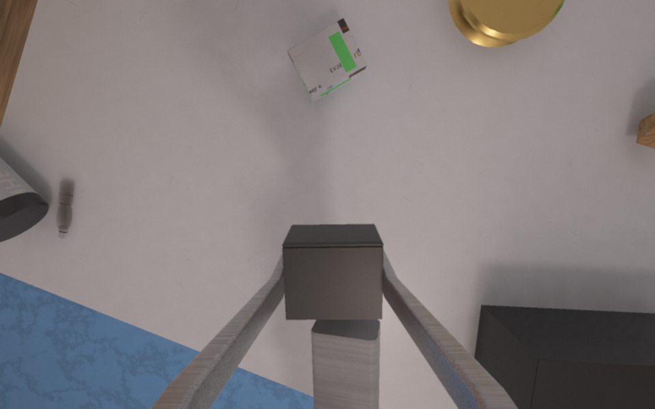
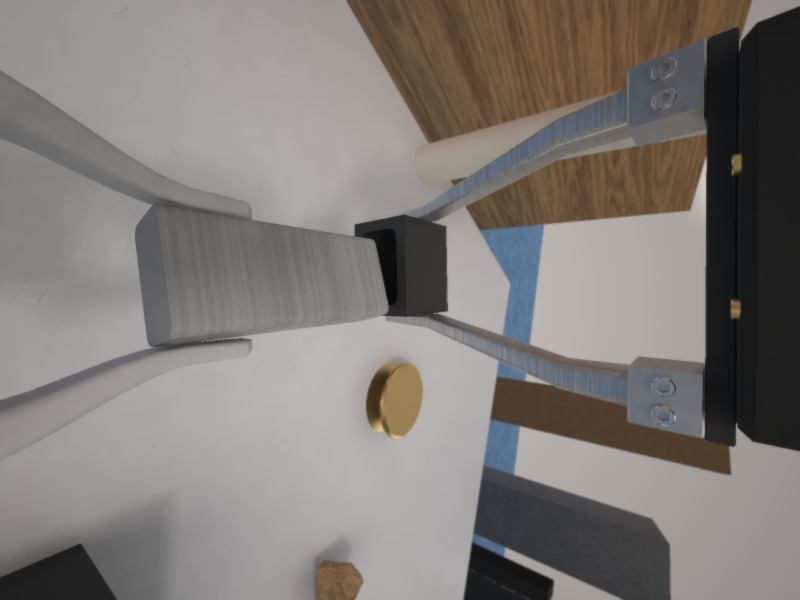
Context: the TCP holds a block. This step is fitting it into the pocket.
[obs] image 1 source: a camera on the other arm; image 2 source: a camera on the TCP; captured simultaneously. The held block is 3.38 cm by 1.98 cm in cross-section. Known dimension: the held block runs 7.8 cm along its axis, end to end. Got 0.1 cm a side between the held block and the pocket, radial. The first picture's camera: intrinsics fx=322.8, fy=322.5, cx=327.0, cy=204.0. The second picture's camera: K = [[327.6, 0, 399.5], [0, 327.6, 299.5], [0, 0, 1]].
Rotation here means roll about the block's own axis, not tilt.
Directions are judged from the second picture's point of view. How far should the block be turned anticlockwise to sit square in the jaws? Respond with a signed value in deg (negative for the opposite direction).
-14
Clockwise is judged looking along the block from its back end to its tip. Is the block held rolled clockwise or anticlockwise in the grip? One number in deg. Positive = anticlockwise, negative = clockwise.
14
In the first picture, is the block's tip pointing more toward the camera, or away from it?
toward
